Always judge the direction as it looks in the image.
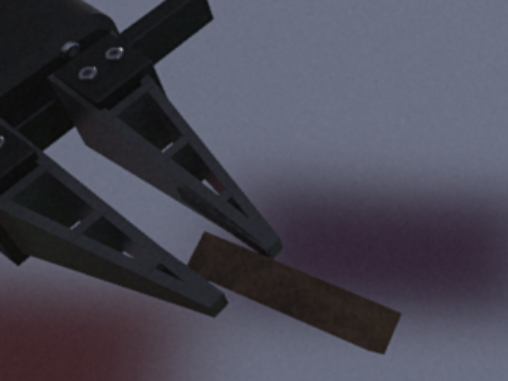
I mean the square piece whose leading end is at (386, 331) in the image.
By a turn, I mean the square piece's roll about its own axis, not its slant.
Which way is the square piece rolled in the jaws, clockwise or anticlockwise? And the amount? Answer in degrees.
anticlockwise, 23 degrees
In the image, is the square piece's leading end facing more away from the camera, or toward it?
toward
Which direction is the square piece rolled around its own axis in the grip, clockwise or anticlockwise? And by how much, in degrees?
anticlockwise, 23 degrees
